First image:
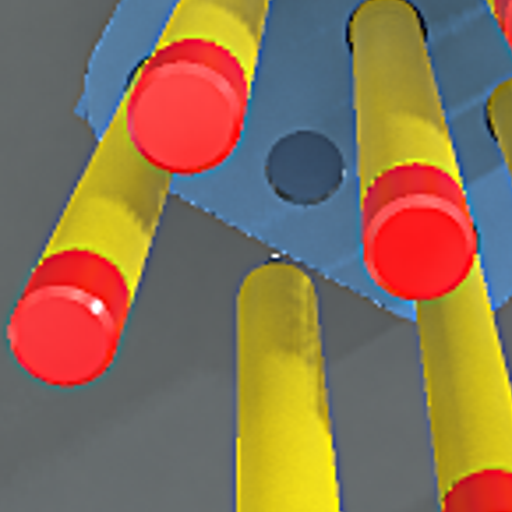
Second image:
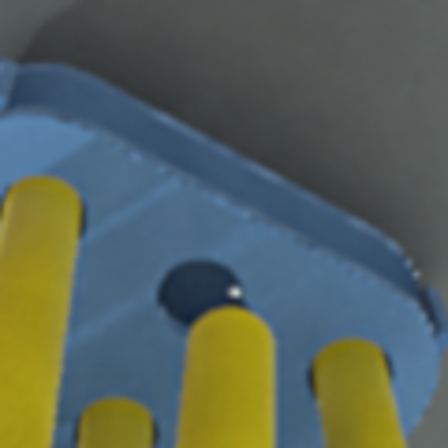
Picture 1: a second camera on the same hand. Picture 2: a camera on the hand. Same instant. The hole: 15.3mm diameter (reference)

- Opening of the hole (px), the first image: (304, 168)
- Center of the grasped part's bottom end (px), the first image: (275, 257)
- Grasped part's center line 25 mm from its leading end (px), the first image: (277, 309)
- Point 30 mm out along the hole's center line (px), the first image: (301, 219)
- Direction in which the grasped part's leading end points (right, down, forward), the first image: [-0.04, -0.37, 0.93]
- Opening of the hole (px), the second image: (200, 298)
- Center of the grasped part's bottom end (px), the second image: (233, 292)
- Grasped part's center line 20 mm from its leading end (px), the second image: (230, 347)
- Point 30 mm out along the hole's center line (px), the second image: (202, 377)
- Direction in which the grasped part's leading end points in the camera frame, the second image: [0.03, -0.48, 0.88]
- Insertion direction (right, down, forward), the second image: [-0.03, -0.48, 0.88]
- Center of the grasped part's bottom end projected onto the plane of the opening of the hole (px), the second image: (229, 241)
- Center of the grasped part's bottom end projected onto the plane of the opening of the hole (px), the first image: (279, 220)

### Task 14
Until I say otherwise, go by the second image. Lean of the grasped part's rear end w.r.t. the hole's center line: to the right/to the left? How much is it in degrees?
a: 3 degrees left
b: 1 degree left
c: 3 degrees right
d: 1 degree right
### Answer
a

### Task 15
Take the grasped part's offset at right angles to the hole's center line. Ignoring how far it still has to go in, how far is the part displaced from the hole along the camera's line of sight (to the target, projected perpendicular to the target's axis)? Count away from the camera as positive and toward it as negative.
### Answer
-10 mm

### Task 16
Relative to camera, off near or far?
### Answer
Near

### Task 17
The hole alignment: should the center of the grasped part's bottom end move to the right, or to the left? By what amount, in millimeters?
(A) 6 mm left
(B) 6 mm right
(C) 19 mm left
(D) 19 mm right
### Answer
A

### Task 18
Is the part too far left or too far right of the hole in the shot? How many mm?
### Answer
Right, 6 mm
